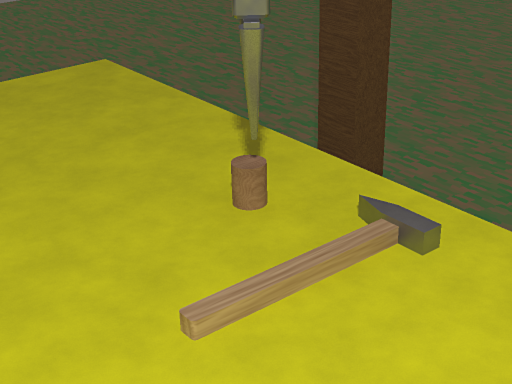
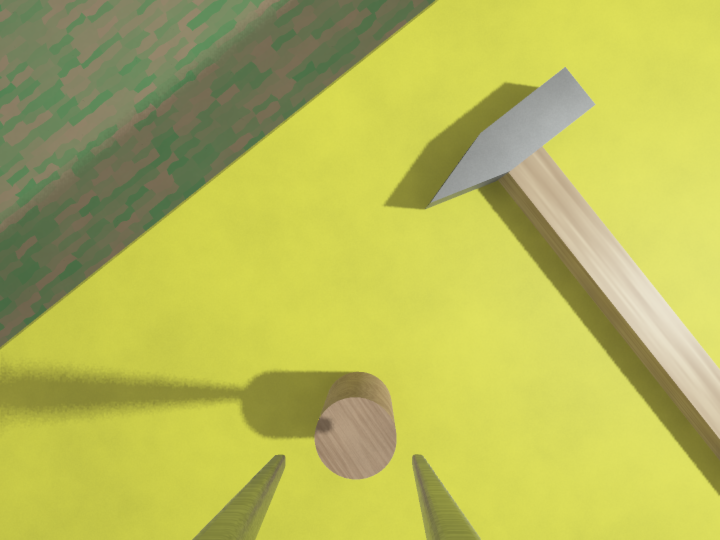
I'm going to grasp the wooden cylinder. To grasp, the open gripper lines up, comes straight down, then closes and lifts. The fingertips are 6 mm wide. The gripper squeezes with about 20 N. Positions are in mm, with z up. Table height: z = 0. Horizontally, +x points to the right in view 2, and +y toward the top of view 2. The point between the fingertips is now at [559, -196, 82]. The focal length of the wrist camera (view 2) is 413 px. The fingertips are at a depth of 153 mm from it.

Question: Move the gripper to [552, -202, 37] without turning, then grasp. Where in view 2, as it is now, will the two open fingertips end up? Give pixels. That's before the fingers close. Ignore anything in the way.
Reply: [291, 430] and [389, 430]

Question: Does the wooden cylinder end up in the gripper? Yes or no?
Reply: No

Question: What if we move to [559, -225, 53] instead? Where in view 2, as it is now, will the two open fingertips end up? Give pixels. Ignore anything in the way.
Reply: [299, 495] and [405, 495]

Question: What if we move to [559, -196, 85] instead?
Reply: [284, 464] and [412, 464]

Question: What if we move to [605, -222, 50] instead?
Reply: [402, 487] and [509, 487]

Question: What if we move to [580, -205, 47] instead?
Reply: [347, 446] and [451, 446]

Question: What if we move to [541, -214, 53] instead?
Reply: [259, 470] and [365, 470]

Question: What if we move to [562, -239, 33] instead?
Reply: [314, 501] and [410, 501]
